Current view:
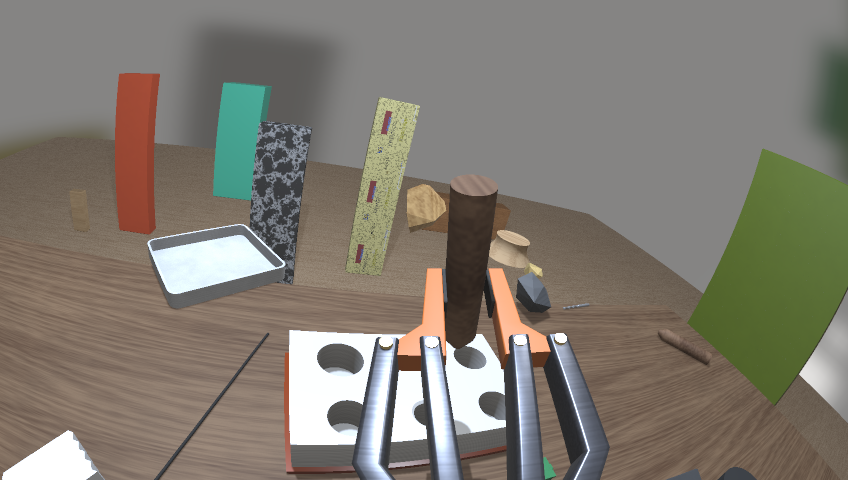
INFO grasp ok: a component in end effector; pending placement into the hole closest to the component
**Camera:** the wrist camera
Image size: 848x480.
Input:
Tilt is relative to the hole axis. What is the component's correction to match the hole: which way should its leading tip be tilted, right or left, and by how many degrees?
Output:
Left, 9 degrees
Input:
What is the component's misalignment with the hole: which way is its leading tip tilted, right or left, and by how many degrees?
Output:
Right, 9 degrees
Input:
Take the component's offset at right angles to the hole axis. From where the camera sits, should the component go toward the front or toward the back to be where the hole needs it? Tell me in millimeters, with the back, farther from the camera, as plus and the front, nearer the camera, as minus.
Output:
-2 mm
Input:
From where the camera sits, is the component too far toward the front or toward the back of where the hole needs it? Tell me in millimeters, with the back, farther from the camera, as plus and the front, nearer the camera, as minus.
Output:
+2 mm
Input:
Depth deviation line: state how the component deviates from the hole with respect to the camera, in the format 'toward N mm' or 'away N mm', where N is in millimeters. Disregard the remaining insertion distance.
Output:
away 2 mm
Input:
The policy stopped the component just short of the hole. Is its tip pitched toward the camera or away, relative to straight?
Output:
Its tip is pitched away from the camera.
